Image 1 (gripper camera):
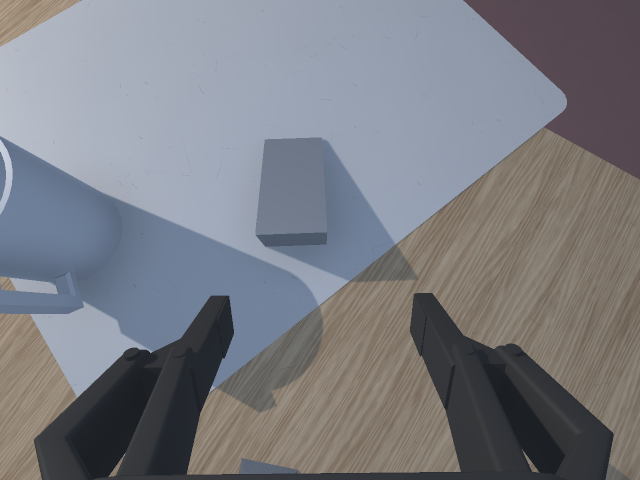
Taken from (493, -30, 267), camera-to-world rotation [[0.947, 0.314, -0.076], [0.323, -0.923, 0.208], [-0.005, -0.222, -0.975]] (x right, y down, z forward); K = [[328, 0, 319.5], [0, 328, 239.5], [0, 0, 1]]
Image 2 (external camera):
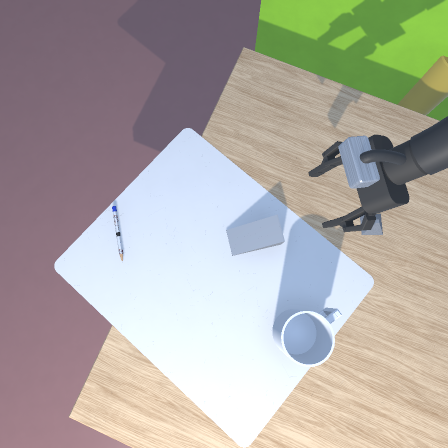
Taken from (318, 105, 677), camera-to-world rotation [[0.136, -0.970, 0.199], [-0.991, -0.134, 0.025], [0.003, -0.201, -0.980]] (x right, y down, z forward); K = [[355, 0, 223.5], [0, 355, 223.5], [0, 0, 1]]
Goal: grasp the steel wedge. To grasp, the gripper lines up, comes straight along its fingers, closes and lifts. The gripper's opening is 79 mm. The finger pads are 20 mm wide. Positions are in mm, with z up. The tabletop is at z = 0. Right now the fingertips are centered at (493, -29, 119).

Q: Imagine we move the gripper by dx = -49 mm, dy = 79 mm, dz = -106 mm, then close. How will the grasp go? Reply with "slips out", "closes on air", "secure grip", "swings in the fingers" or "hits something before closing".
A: secure grip

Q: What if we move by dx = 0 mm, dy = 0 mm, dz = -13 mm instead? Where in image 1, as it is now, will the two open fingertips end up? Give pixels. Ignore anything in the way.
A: (238, 315) and (404, 313)

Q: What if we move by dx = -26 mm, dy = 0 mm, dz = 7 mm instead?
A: (170, 294) and (355, 292)
